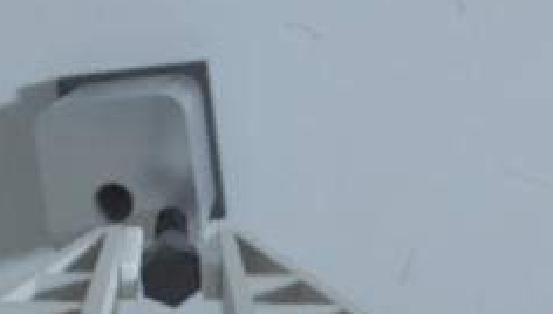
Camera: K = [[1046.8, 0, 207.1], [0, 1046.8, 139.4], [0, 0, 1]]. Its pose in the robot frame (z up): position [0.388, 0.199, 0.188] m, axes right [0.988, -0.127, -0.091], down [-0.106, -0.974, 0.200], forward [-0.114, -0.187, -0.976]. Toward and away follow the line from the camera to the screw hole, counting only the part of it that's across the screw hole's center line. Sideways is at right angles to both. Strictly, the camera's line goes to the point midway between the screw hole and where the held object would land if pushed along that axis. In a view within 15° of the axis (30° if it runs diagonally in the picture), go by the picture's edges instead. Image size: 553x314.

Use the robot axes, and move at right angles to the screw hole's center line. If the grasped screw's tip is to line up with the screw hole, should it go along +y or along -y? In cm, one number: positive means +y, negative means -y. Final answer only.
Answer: 0.3

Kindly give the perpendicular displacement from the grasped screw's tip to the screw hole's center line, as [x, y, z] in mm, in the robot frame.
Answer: [-8.8, 3.4, 0.0]

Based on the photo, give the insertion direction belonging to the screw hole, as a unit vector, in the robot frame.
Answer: [0.00, 0.00, -1.00]

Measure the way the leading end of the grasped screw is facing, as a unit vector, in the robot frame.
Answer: [-0.12, 0.02, -0.99]

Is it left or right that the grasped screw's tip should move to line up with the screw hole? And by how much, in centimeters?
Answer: Left, 0.9 cm

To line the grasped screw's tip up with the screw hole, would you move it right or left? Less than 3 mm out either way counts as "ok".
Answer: Left

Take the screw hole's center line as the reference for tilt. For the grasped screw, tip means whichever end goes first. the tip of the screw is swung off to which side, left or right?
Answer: left

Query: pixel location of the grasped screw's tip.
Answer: [171, 221]

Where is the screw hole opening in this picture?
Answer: [113, 203]

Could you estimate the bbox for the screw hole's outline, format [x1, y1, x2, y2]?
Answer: [92, 182, 133, 223]

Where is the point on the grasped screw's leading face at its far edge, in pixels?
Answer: [163, 234]

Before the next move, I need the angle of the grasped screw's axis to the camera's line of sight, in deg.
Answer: 16°

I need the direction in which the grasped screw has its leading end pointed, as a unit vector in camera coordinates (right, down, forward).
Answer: [-0.03, -0.21, 0.98]

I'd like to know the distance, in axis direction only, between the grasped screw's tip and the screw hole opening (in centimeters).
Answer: 0.1 cm

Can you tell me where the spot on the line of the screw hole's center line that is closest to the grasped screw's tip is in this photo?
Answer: [111, 205]

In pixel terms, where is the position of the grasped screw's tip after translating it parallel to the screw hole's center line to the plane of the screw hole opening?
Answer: [172, 218]
